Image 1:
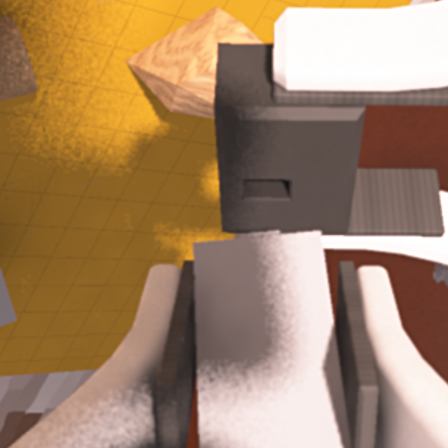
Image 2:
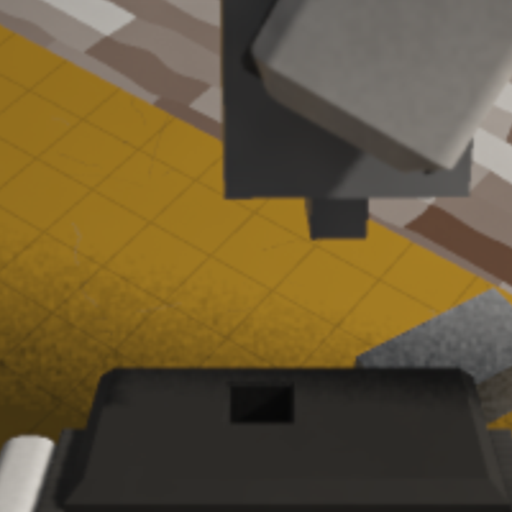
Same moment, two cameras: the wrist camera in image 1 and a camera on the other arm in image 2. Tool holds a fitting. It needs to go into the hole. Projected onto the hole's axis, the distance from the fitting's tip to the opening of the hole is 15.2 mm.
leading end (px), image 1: (257, 240)
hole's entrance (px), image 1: (267, 190)
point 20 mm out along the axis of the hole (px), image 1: (266, 287)
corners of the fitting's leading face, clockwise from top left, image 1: (233, 234), (279, 230), (280, 247), (236, 251)
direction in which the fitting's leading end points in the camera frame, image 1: [-0.08, -0.81, 0.58]
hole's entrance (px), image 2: (259, 401)
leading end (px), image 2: (334, 223)
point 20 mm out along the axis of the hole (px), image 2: (257, 170)
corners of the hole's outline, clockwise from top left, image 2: (230, 382), (290, 382), (290, 421), (226, 421)
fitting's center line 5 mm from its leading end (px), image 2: (336, 164)
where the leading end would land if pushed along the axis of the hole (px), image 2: (332, 394)
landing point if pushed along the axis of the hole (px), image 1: (258, 166)
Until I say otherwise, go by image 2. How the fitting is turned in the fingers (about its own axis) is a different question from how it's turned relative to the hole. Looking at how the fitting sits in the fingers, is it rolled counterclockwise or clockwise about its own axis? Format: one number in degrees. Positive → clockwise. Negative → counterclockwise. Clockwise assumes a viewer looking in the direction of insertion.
-3
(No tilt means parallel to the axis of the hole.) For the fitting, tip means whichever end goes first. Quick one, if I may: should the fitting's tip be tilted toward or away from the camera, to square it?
Toward
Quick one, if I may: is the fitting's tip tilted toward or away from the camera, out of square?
Away
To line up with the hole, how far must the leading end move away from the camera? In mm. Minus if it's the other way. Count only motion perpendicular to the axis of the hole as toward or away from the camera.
-1.5
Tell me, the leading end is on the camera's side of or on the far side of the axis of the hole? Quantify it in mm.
far side, 1.5 mm
